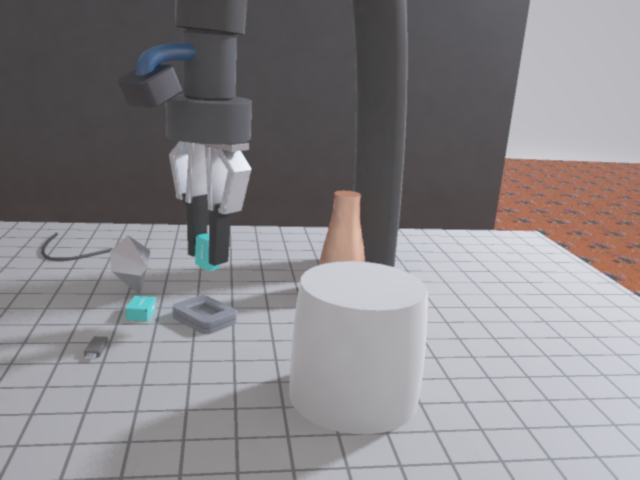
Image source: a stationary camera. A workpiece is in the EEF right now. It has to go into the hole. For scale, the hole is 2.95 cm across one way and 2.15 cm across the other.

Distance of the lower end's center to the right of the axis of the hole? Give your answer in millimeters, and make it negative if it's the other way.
1.6
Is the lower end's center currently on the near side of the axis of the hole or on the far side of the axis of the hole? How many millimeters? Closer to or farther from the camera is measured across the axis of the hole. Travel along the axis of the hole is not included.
Hard to tell from this view: somewhere between 8.0 mm to the near side and 2.0 mm to the far side. I'd look again from closer, or from another side.
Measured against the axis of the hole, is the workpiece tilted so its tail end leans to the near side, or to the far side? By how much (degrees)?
near side, 3 degrees
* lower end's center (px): (207, 266)
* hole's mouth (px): (205, 308)
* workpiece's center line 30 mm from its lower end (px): (208, 238)
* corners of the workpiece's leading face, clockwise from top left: (195, 264), (205, 261), (218, 268), (208, 271)
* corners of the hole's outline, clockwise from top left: (187, 306), (204, 300), (222, 309), (206, 315)
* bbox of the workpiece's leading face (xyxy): [195, 261, 218, 271]
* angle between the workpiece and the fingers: 4 degrees
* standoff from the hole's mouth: 45.5 mm
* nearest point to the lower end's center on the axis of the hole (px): (205, 266)
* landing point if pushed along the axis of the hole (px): (206, 308)
